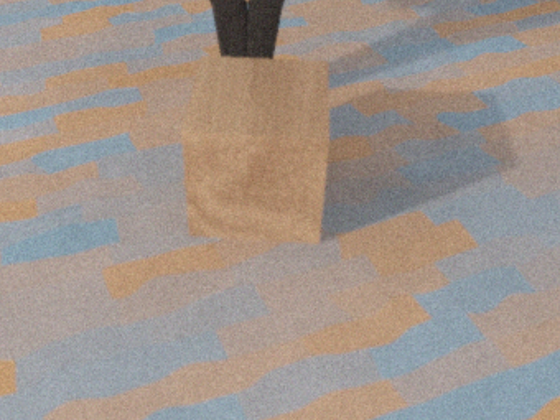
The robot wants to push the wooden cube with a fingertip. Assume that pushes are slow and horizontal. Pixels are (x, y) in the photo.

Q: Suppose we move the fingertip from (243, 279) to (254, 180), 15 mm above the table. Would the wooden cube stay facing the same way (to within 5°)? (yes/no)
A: yes

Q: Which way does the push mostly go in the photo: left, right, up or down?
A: up
